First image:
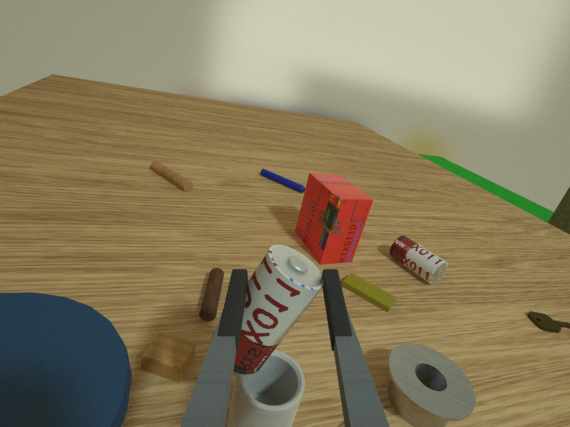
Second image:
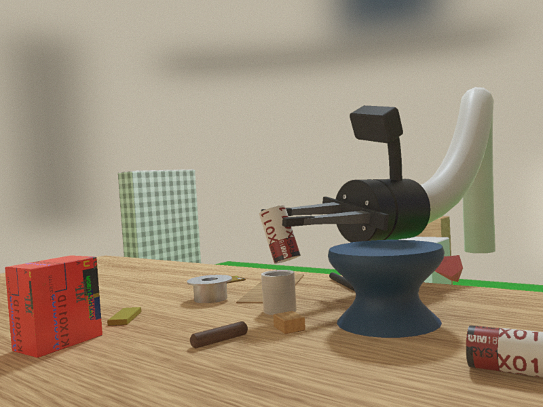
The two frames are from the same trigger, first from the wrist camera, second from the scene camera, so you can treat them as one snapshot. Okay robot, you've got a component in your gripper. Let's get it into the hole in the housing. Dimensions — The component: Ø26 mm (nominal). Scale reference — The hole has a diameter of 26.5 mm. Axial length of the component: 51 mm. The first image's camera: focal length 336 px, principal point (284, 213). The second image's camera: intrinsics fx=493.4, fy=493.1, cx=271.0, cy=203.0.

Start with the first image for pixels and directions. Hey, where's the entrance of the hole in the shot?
(271, 376)
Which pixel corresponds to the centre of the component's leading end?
(237, 348)
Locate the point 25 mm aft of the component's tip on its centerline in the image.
(265, 309)
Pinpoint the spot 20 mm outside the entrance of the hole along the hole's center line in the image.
(279, 346)
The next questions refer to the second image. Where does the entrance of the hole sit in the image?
(277, 273)
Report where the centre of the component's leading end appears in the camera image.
(287, 259)
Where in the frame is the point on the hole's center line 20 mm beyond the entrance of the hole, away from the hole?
(276, 252)
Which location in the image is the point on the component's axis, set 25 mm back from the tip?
(279, 234)
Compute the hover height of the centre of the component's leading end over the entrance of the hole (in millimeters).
15
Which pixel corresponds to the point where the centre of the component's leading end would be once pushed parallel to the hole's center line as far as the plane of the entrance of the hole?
(288, 275)
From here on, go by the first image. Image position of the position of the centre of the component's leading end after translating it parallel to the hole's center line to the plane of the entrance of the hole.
(233, 371)
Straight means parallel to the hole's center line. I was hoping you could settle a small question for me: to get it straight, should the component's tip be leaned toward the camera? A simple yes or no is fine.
No
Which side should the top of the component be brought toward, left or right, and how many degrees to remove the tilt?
Left, 19.2°
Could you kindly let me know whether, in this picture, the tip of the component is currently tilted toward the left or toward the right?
The tip is tilted toward the left.
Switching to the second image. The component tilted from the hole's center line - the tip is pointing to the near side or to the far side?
near side
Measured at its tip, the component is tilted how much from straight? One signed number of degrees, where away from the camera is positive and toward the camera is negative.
-14.6°
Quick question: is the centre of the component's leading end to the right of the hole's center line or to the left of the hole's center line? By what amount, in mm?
10 mm right
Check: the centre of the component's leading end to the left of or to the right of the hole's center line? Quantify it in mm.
10 mm right
